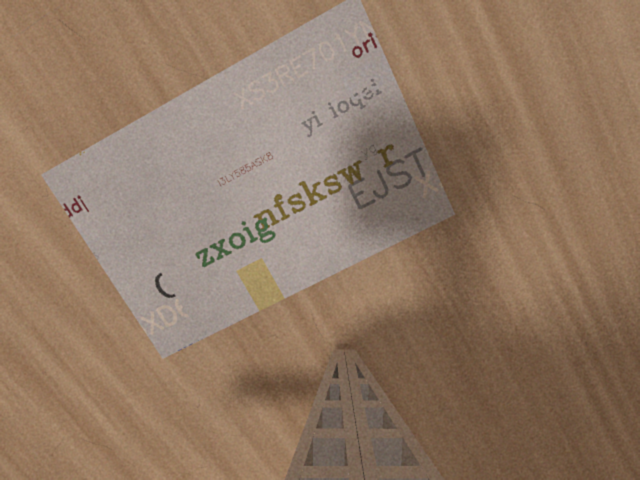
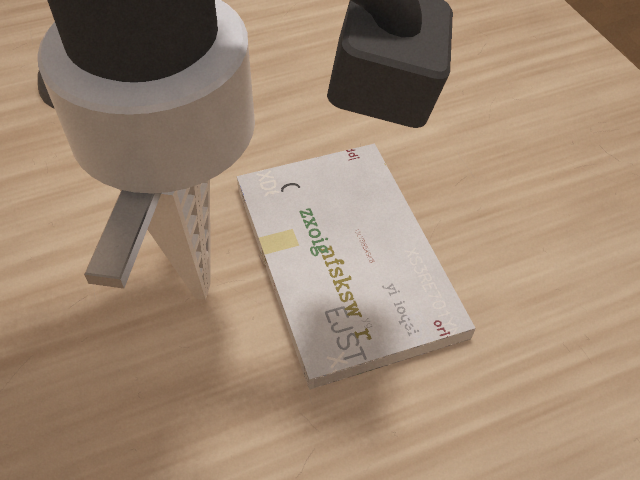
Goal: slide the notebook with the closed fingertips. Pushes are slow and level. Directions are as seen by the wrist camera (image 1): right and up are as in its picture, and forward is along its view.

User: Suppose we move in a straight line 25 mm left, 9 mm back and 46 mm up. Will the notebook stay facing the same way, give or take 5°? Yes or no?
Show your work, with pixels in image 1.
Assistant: The push goes from (343, 355) to (280, 243).
In image 1, it goes mostly up.
The center of mass is at (253, 193).
The push's line passes through the center of mass.
Pushing up, through the center of mass, slides it with almost no turn.
Answer: Yes
